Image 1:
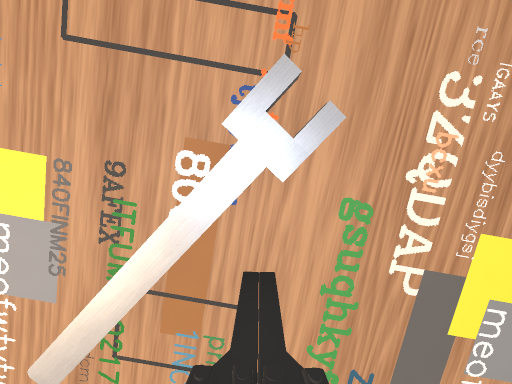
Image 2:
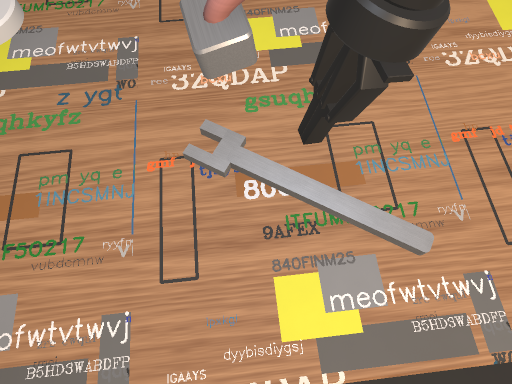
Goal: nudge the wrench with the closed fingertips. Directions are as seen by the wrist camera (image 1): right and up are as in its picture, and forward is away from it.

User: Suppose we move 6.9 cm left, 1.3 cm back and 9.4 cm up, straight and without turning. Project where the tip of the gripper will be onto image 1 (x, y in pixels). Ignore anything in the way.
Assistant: [130, 120]

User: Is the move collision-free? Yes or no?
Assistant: No
